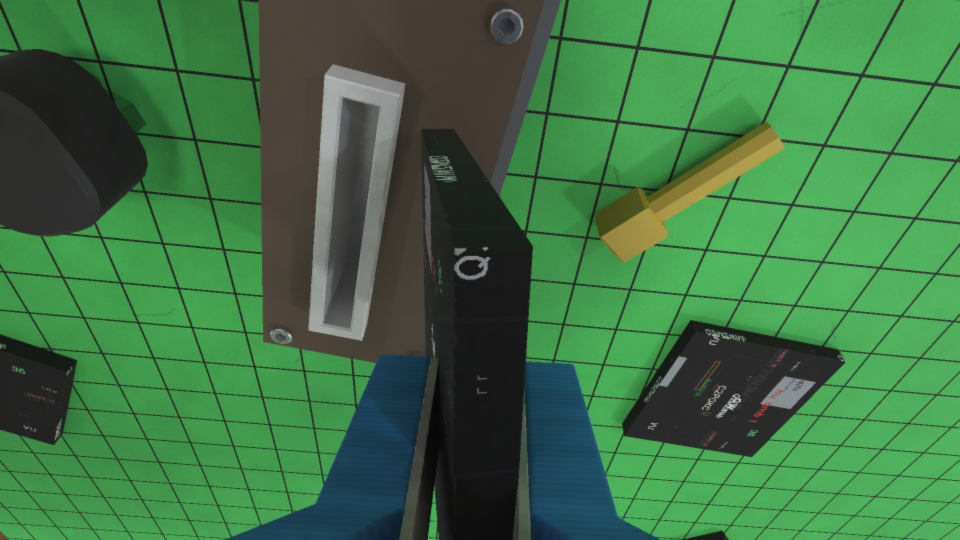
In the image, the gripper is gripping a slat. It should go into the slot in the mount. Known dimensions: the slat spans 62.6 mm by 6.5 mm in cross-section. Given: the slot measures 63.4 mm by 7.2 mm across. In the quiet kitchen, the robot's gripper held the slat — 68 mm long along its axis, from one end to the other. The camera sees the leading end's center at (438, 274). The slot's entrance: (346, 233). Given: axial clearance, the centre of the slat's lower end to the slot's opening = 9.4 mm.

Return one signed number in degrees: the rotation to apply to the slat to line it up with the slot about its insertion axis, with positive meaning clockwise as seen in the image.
12
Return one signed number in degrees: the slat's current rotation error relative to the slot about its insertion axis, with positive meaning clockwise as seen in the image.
-12
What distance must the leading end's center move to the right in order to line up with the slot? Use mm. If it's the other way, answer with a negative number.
-22
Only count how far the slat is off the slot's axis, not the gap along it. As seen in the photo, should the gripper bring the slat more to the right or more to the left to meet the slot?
It should bring it more to the left.
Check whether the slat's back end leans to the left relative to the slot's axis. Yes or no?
No
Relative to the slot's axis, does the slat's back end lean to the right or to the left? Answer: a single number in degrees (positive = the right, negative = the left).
5
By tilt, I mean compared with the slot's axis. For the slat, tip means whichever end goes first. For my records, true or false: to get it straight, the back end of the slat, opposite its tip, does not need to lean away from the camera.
False
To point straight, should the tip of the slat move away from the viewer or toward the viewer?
toward
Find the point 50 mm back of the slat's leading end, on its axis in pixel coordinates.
(465, 419)
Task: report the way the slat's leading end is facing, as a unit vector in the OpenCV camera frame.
[-0.17, -0.38, 0.91]
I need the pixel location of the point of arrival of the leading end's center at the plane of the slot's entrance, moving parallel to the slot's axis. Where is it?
(443, 249)
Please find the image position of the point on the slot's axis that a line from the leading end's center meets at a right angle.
(335, 258)
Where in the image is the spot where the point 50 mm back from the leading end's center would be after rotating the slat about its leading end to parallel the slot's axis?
(403, 490)
